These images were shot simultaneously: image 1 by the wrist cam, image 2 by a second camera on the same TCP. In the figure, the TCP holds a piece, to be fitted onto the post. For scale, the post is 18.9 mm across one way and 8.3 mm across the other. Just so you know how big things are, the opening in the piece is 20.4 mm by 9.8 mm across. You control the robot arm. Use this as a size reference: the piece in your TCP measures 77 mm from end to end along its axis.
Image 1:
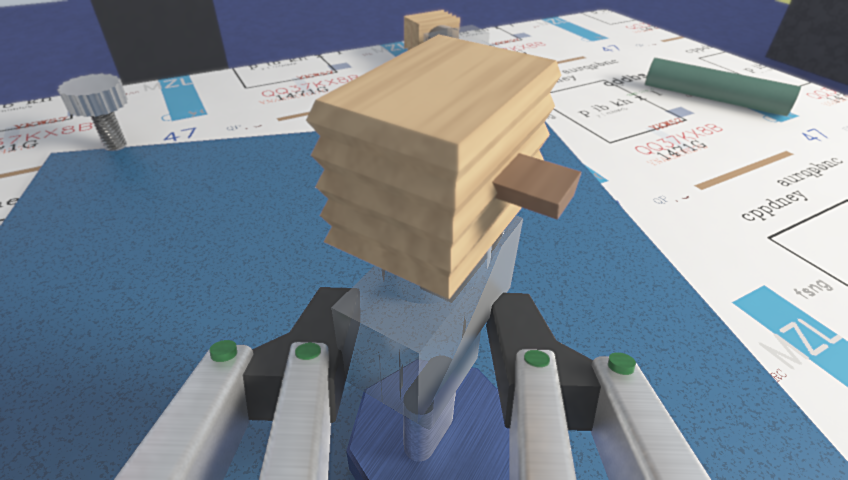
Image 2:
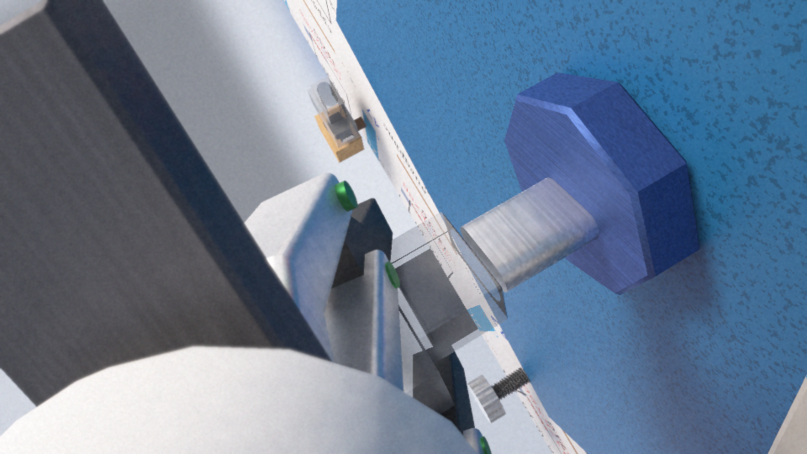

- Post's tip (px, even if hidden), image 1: [431, 383]
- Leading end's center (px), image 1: [431, 378]
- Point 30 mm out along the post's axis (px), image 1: [435, 301]
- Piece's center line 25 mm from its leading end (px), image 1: [434, 310]
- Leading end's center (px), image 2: [474, 263]
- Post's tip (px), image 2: [482, 258]
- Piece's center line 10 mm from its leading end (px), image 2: [434, 286]
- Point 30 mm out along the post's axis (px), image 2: [362, 328]
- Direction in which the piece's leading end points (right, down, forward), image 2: [0.86, -0.49, 0.11]
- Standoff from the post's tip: 2.2 mm
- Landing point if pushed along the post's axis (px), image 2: [482, 258]
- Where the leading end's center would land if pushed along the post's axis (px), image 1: [431, 383]
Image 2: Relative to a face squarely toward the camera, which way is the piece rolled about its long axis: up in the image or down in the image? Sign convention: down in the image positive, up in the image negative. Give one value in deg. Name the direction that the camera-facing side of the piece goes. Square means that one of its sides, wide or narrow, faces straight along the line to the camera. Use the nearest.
-32.1
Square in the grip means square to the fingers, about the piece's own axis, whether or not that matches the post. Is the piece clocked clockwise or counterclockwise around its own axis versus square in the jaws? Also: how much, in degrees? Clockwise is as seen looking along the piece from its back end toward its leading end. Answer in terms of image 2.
30.4° clockwise
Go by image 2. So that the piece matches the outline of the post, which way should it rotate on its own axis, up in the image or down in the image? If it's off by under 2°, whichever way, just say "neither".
neither
